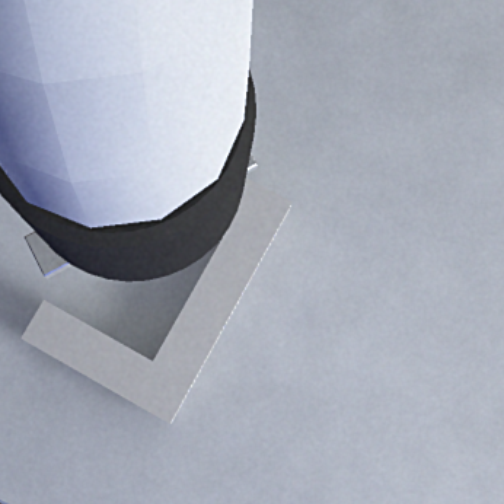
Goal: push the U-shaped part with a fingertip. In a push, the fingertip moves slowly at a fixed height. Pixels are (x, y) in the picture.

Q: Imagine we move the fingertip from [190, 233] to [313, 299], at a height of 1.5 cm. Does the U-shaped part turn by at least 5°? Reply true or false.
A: true
